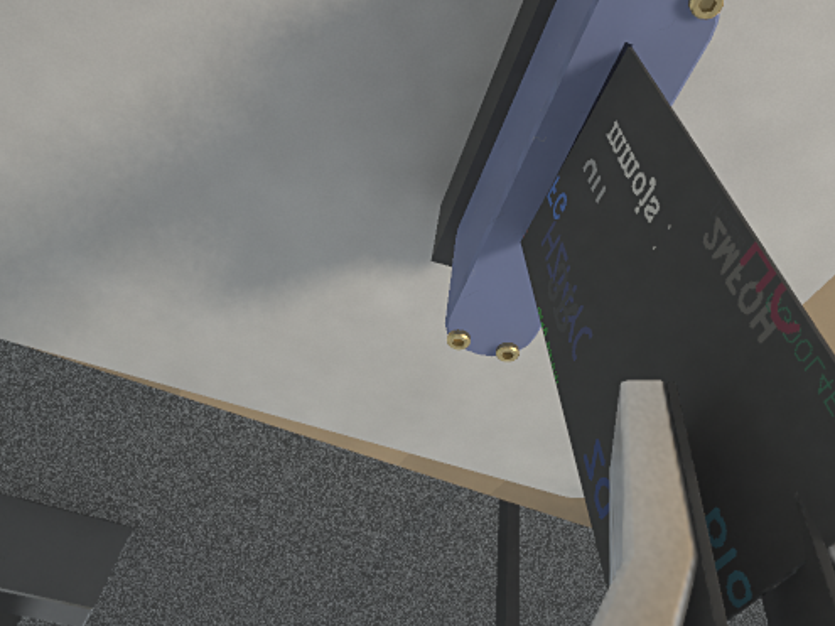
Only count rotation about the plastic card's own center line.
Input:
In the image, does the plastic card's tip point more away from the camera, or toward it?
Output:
Away

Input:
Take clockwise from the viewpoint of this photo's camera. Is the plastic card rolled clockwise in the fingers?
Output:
Yes
